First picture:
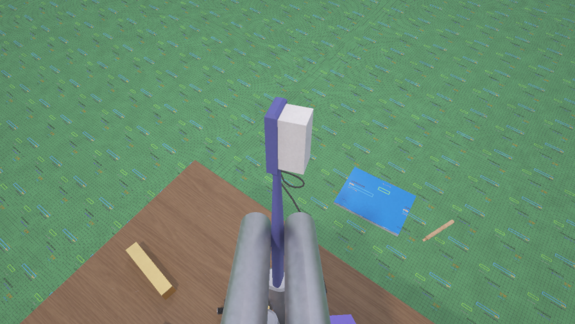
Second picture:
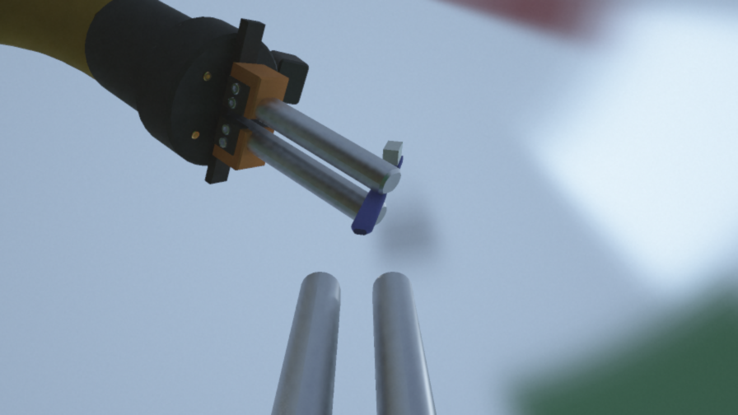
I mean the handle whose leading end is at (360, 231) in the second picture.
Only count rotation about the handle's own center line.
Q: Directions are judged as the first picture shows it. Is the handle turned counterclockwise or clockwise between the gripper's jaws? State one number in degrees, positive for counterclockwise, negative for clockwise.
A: -17

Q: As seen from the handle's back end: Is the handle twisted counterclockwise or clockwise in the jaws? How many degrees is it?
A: clockwise, 17°

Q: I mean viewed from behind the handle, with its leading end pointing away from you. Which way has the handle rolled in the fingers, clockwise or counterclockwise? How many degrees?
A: clockwise, 17°
